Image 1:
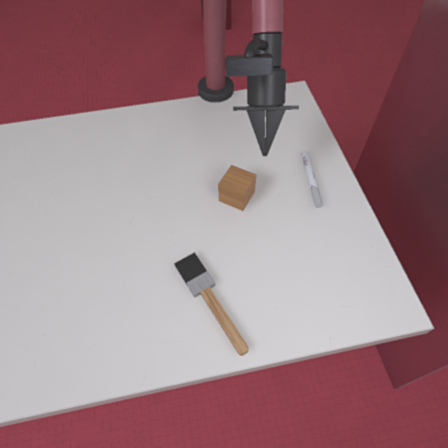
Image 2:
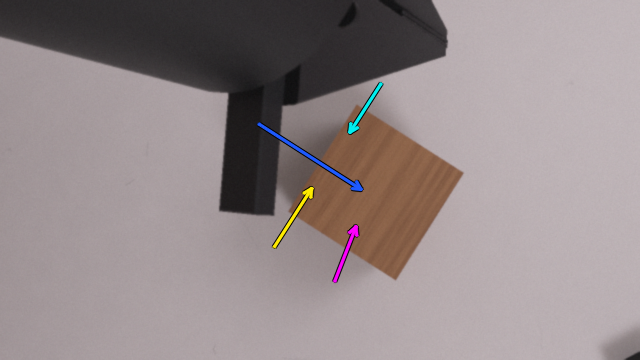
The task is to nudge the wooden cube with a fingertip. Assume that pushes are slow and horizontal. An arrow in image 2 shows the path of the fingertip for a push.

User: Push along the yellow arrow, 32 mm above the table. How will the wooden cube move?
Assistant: It slides, and turns clockwise by about 20° (seen from above).
